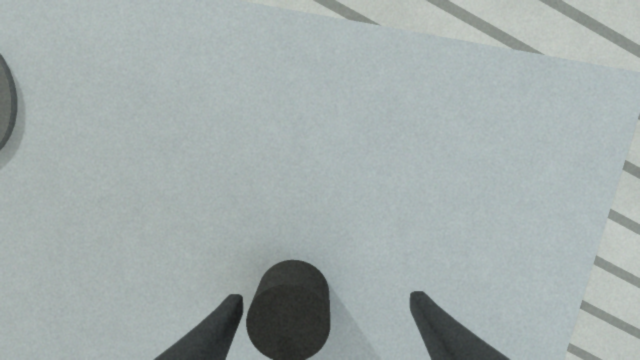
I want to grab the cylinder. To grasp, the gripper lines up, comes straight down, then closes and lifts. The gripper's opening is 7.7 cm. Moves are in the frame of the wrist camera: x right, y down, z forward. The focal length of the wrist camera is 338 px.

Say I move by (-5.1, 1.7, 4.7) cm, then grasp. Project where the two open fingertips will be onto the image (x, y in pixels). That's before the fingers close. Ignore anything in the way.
(176, 303) and (304, 301)

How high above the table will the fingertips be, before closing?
0.5 cm

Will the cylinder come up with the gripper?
No.

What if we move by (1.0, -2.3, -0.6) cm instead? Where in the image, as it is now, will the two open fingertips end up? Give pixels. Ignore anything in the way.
(261, 257) and (435, 254)

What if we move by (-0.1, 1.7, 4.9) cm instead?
(260, 302) and (387, 300)

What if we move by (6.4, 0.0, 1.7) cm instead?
(374, 292) and (525, 289)

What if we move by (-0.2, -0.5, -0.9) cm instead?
(232, 300) and (409, 298)
